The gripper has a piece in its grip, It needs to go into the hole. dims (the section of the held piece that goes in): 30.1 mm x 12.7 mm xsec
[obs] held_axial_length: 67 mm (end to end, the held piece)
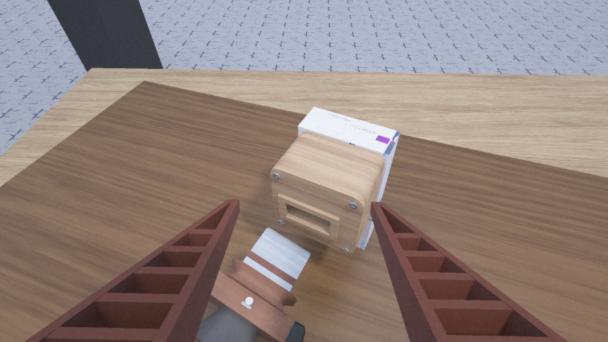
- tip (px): (287, 243)
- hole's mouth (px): (307, 219)
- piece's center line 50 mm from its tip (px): (237, 321)
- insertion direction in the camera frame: [0.46, -0.65, 0.61]
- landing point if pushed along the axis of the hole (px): (303, 218)
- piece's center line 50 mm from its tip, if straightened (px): (239, 322)
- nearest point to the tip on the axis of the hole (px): (291, 244)

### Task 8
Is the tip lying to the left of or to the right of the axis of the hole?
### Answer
left

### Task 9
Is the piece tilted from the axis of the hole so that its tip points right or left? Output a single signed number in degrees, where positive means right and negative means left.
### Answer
1

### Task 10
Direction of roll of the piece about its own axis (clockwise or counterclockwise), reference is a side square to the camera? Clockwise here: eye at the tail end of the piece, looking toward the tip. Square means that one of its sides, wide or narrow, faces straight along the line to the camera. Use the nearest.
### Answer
counterclockwise

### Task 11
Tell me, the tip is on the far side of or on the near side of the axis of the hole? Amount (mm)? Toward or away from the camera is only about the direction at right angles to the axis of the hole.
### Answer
far side, 2 mm

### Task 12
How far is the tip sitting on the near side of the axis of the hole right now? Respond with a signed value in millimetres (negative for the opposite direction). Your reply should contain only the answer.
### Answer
-2

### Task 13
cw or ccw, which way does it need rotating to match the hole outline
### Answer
ccw

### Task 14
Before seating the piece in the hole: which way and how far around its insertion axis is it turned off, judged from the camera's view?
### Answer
clockwise 14°

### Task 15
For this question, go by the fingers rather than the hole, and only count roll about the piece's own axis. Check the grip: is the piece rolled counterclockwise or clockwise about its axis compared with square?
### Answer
clockwise

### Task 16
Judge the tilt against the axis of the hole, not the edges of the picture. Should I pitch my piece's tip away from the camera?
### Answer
Yes.
